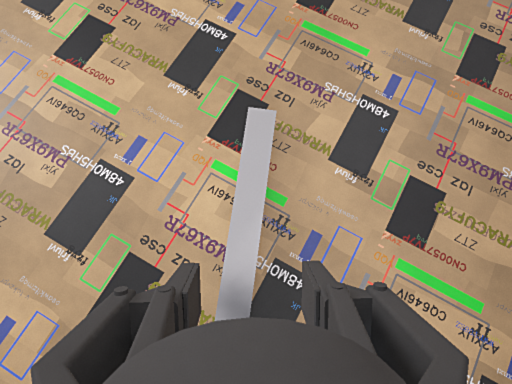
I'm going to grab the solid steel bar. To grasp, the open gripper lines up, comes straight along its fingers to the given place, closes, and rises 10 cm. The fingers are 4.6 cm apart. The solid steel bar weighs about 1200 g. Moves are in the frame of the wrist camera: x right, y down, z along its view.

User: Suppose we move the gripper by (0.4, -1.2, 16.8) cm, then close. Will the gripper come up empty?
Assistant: Yes

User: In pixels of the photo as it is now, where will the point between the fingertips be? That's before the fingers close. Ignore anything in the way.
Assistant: (257, 223)

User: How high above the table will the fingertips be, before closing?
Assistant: 0.5 cm

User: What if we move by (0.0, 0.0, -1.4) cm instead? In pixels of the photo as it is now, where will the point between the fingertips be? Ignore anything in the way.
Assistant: (250, 296)

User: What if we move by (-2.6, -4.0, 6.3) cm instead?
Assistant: (213, 197)

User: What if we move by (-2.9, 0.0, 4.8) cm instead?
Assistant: (204, 263)

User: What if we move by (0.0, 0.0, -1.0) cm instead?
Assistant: (251, 293)
